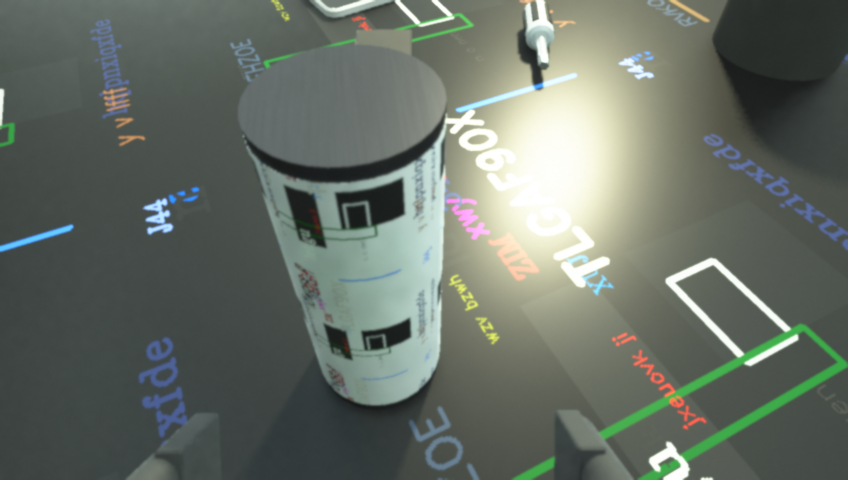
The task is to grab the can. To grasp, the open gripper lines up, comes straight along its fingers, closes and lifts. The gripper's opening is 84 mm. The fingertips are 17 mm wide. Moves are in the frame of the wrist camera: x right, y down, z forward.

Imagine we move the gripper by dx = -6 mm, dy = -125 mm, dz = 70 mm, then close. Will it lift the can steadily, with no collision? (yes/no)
no

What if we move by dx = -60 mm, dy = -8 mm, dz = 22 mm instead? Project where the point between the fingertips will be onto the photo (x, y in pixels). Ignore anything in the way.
(187, 392)
